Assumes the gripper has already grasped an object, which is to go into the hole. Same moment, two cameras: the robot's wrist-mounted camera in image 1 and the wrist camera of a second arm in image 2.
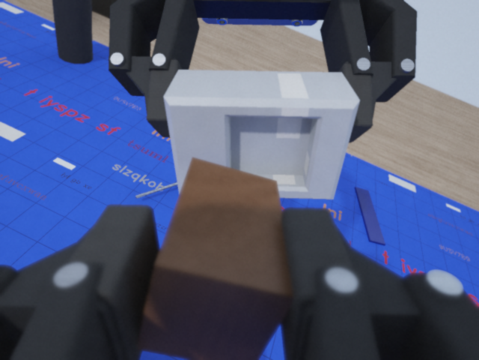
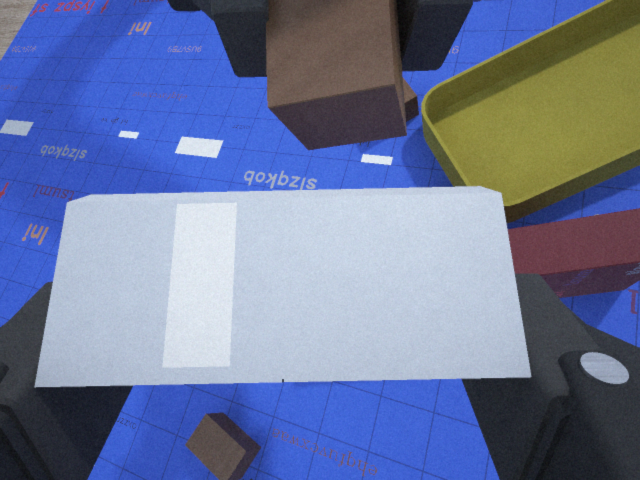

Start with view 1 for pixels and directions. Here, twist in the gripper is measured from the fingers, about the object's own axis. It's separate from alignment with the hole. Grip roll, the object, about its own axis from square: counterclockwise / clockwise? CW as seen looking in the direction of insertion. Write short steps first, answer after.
Across its tip, its midline runs from (183, 192) to (262, 213)
Square in the fingers, that would run from (182, 202) to (264, 204)
So it's rolled about 17° clockwise
Final answer: clockwise

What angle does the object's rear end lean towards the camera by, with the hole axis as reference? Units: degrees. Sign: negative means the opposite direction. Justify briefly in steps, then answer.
If it were straight, the object would be seen about 43° from end-on
It's seen about 35° from end-on
Its rear end leans 43 - 35 = 8° closer to the camera, so its tip points farther from the camera
Final answer: +8

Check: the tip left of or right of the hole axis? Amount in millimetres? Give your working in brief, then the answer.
Tip at (223, 203), hole at (270, 156)
Gap along the axis ≈ 22.5 mm
Pushed straight in, it lands at (228, 157)
Its miss has a component of 41.6 px left
Scale that way ≈ 2.99 px/mm
Offset = 41.6 / 2.99 = 13.9 mm
Final answer: left, 13.9 mm

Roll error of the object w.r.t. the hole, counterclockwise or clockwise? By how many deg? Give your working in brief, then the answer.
Across its tip, its midline runs from (183, 192) to (262, 213)
Matched to the hole, that would run from (182, 202) to (264, 204)
So it's rolled about 17° clockwise
Final answer: clockwise, 17 deg

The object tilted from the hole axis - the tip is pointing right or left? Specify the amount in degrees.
left, 1 deg

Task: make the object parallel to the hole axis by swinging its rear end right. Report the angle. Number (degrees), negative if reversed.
-1

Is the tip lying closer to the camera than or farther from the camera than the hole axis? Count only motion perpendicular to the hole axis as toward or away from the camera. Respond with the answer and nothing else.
farther

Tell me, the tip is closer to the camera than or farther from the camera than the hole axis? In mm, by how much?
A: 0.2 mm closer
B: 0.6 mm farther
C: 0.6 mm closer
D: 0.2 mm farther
B
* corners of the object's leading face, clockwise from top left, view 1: (192, 156), (276, 180), (249, 243), (175, 224)
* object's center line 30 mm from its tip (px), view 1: (213, 292)
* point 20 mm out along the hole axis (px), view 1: (273, 196)
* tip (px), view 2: (343, 123)
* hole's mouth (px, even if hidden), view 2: (272, 230)
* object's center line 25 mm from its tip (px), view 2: (338, 10)
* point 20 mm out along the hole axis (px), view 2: (273, 134)
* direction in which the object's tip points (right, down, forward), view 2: [0.04, 0.99, -0.15]
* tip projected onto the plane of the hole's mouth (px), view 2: (348, 230)

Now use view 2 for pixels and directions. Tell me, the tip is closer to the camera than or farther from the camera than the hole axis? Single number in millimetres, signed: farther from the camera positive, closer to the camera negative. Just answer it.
+0.4
